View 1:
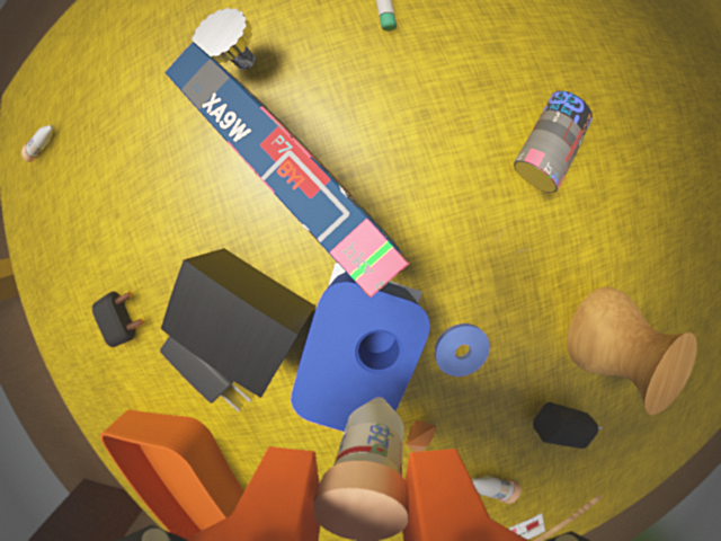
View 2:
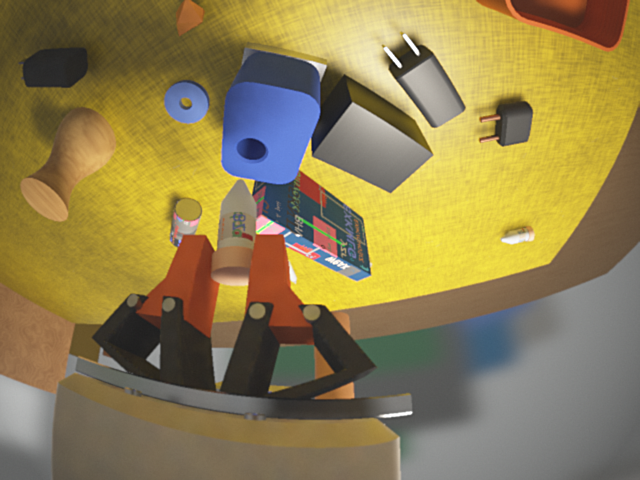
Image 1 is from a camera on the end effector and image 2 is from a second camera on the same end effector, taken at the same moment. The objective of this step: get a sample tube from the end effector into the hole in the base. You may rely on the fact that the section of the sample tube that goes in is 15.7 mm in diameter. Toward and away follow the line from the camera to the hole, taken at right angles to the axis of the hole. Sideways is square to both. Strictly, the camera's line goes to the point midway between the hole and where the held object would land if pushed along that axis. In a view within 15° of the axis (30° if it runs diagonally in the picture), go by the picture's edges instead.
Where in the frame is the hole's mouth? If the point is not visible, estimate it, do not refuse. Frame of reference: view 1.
(379, 352)
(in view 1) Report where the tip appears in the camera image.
(379, 402)
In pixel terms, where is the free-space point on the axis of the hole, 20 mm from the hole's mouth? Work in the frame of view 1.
(381, 374)
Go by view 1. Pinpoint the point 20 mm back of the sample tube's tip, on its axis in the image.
(372, 440)
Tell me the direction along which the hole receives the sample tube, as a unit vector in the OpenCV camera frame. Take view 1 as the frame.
[0.02, -0.11, 0.99]
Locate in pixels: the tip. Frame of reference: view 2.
(240, 182)
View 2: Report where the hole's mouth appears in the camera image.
(250, 151)
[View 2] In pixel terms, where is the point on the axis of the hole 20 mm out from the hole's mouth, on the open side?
(244, 178)
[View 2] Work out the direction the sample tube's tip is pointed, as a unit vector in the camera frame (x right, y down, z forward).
[-0.12, -0.87, 0.49]
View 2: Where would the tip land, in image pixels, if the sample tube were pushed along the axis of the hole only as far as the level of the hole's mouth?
(250, 142)
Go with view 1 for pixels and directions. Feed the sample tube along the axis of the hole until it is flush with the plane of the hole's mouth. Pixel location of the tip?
(376, 366)
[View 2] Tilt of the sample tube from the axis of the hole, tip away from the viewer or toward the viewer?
away
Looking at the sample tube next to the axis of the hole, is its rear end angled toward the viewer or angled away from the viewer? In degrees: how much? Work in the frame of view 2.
3° toward
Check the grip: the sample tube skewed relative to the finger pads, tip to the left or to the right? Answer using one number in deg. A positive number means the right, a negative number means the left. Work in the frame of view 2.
-7
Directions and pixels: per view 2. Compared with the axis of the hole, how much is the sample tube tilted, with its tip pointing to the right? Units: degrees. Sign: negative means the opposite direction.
-6
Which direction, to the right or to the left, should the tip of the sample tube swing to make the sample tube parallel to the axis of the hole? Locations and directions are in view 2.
right
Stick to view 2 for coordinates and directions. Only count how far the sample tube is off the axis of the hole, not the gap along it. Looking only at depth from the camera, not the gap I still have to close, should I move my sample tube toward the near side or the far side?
Toward the far side.
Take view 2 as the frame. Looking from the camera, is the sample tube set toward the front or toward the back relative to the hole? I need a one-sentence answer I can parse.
It is set toward the front.
